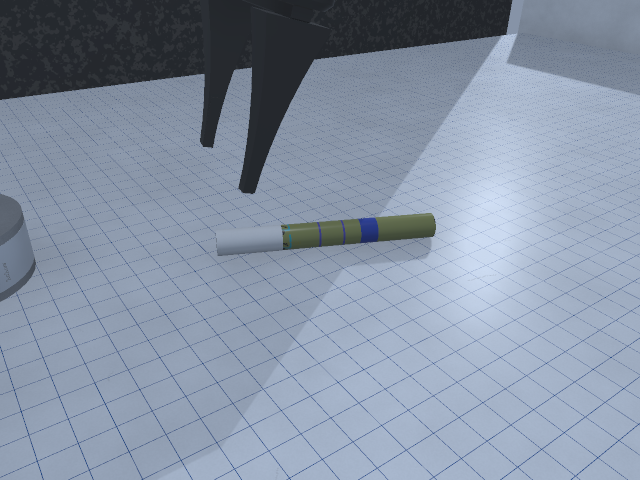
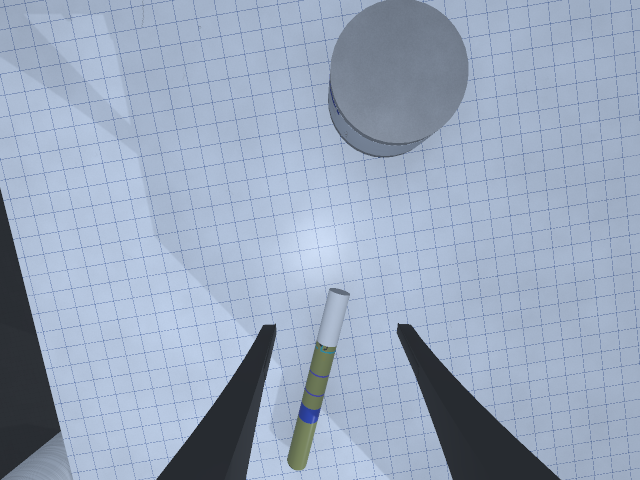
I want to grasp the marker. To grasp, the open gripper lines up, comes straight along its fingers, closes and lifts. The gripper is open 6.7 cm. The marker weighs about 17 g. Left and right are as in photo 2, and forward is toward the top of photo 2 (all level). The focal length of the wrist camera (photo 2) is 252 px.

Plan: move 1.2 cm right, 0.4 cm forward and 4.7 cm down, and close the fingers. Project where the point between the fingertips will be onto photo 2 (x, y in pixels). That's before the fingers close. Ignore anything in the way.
[348, 296]

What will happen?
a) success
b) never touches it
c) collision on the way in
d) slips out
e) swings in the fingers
d
